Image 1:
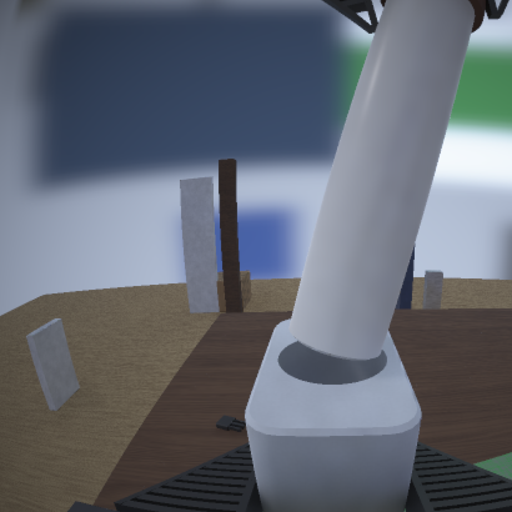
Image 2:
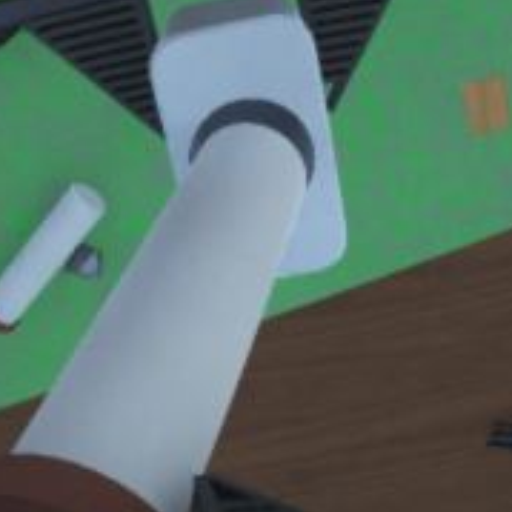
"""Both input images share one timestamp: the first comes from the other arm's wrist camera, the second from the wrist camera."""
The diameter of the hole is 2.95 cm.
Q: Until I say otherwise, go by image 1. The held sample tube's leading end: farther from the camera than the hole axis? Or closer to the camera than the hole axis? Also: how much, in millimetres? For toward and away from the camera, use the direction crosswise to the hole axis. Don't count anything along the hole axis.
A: Farther, 2.0 mm
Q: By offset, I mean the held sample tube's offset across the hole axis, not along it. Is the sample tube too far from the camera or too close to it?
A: Too far from the camera, by 2.0 mm.
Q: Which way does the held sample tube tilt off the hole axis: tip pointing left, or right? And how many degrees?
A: Left, 15°
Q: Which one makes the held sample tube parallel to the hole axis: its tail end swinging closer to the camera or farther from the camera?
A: Closer
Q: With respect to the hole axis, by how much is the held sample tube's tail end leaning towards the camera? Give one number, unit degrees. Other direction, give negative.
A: -6
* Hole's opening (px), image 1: (332, 356)
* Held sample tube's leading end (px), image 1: (334, 342)
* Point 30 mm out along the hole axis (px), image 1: (332, 244)
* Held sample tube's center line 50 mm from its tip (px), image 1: (386, 161)
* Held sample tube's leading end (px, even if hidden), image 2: (252, 172)
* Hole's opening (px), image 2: (252, 159)
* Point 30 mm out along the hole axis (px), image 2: (255, 207)
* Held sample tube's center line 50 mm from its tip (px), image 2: (191, 300)
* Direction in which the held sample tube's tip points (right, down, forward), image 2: [0.36, -0.55, 0.75]
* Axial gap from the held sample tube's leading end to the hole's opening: 3.4 mm
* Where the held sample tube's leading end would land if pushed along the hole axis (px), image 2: (251, 168)
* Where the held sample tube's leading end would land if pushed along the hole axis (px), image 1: (334, 353)
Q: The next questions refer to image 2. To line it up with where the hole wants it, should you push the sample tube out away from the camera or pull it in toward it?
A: Pull in
